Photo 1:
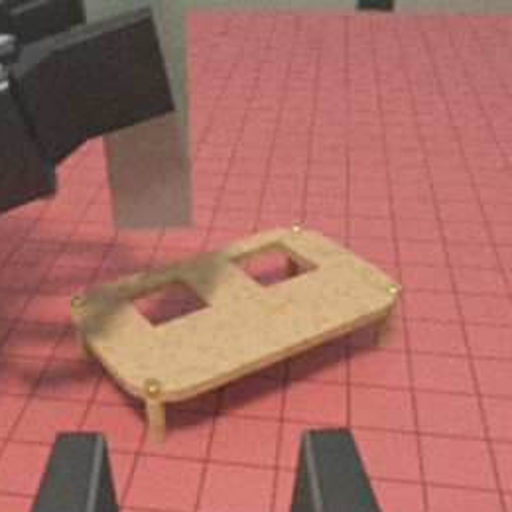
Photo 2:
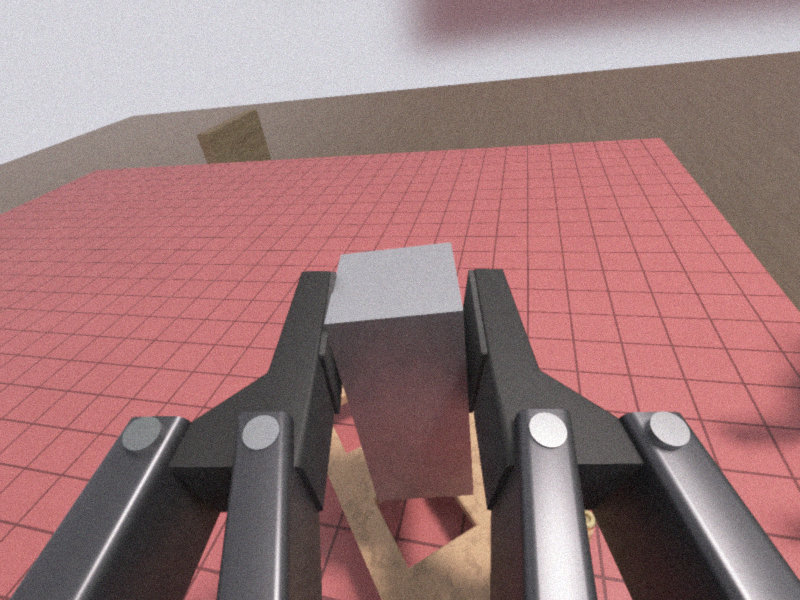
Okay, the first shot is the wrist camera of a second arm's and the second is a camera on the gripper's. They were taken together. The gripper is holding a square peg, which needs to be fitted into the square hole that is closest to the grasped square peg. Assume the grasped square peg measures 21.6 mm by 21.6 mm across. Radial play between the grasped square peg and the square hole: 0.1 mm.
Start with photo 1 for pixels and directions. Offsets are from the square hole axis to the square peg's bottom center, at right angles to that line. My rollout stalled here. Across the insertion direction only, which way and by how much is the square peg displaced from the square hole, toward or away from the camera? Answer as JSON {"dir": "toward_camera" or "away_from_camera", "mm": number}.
{"dir": "toward_camera", "mm": 3}
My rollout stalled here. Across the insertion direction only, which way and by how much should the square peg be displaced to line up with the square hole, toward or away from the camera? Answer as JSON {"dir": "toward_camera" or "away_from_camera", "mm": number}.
{"dir": "away_from_camera", "mm": 3}
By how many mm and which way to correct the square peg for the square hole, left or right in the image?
2 mm right
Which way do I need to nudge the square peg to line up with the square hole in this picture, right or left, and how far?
Right, 2 mm
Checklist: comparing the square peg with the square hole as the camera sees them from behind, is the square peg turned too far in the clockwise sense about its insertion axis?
Yes
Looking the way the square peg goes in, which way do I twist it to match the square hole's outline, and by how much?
Counterclockwise, 28°
